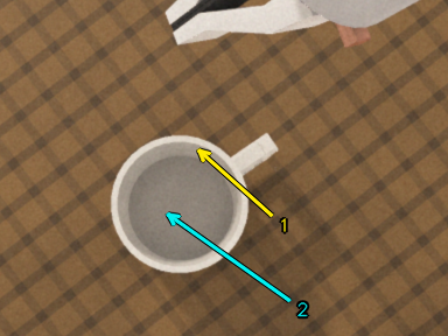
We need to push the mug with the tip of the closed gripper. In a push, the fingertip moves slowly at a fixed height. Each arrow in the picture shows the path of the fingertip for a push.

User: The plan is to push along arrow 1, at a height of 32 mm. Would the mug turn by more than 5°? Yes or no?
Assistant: Yes
